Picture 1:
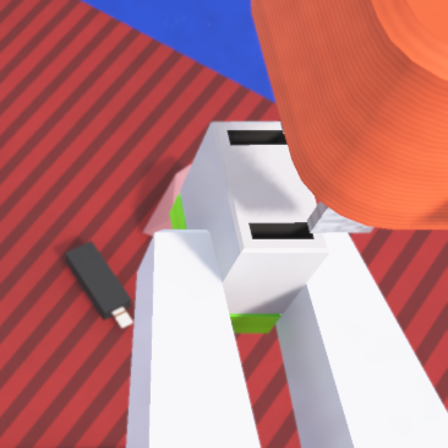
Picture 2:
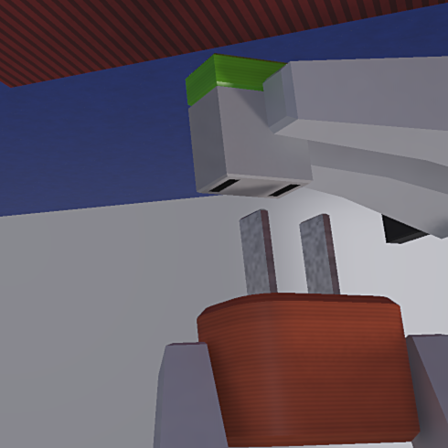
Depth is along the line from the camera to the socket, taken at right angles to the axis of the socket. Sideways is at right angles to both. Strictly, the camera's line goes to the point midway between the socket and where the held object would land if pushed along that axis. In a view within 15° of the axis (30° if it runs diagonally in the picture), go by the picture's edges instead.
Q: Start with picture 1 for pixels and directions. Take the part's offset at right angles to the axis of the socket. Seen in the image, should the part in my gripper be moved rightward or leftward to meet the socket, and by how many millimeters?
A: Leftward, 4 mm

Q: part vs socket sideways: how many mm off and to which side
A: 4 mm, right

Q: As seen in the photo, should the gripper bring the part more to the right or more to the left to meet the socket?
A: It should bring it more to the left.

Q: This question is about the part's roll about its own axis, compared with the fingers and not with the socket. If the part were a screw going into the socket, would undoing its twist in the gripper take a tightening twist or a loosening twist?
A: It would take a loosening twist of 20 degrees.

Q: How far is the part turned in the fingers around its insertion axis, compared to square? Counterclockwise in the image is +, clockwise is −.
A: -20°
